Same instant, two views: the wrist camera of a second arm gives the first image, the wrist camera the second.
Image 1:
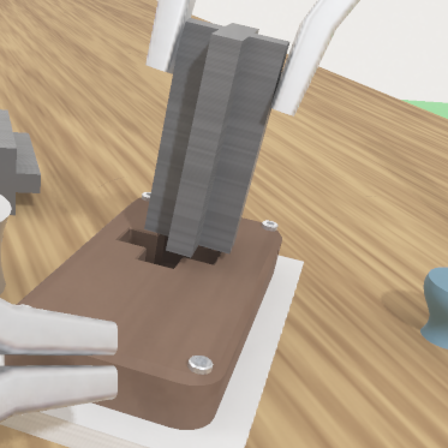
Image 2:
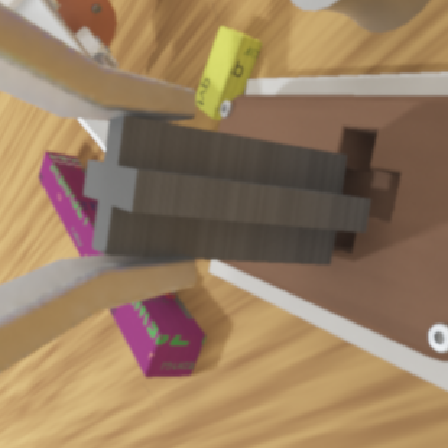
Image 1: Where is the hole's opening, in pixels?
(170, 245)
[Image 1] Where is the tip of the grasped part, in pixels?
(189, 236)
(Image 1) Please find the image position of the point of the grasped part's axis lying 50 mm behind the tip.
(230, 60)
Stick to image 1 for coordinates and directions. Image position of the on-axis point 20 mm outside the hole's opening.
(180, 181)
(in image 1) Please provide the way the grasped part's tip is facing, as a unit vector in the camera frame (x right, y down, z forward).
[-0.17, 0.80, 0.58]
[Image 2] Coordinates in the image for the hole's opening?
(346, 188)
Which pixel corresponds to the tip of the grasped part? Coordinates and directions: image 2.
(328, 208)
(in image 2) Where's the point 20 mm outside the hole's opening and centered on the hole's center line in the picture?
(284, 175)
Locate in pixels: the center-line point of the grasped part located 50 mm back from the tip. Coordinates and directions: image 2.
(140, 187)
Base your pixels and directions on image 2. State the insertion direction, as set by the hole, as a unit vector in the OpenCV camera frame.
[0.83, 0.15, 0.54]
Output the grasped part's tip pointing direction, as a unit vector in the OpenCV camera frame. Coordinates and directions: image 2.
[0.85, 0.10, 0.52]
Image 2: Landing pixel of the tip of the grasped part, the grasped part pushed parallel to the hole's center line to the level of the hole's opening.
(341, 210)
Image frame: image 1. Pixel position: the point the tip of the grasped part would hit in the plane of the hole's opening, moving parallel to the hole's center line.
(187, 250)
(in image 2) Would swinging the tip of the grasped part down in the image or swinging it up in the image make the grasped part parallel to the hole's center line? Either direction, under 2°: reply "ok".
Down
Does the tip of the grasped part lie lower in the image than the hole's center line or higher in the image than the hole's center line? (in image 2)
Lower
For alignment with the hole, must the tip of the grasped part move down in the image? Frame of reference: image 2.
No
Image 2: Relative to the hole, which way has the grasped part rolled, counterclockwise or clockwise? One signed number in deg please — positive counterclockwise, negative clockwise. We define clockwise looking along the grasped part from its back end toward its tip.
2
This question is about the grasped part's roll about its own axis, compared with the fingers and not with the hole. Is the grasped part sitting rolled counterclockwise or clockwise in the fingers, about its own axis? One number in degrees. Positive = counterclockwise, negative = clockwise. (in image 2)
-6
